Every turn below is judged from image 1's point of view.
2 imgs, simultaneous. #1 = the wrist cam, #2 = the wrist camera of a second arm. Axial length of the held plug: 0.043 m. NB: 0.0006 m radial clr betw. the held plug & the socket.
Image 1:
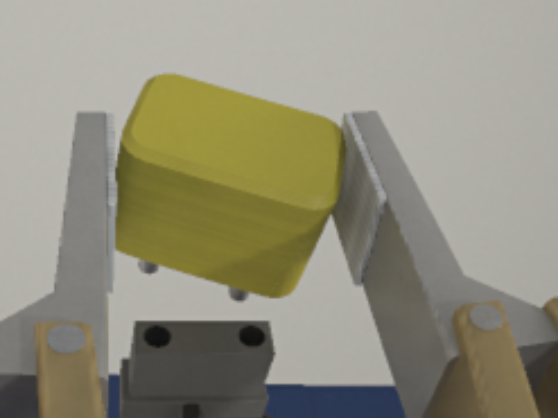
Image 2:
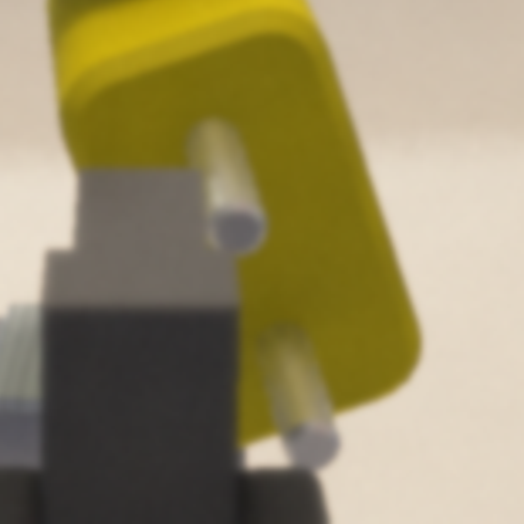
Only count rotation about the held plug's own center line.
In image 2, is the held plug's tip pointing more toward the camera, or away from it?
Toward

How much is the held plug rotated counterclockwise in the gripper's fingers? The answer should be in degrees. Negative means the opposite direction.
-19
